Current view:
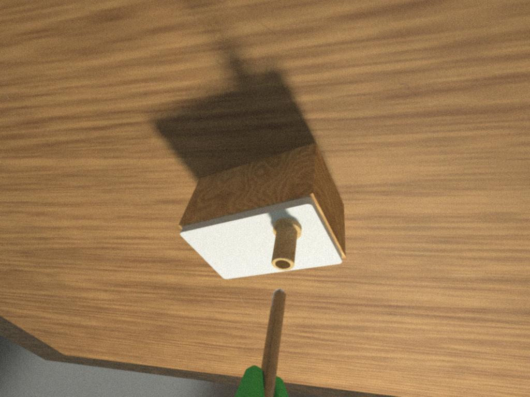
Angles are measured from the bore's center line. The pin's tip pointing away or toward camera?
away
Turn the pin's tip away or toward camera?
toward
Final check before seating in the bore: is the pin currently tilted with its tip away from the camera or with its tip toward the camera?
It is tilted with its tip 2.5° away from the camera.
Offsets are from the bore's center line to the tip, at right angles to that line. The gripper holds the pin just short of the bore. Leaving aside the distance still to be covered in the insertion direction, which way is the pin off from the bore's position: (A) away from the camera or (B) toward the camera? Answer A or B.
B
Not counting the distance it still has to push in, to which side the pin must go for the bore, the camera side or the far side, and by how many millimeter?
To the far side, 1.6 mm.
